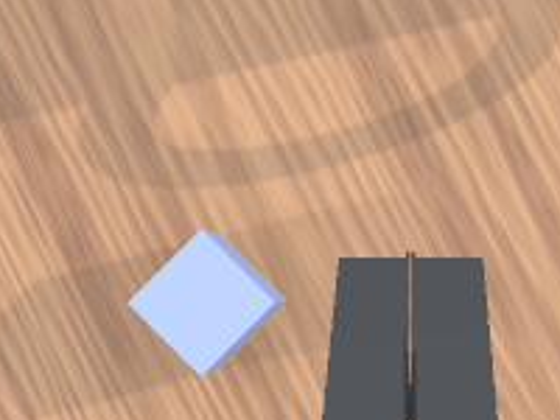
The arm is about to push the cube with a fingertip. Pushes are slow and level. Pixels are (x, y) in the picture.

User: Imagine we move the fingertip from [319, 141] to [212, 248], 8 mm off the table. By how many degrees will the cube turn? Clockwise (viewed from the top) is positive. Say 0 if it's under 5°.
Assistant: -10
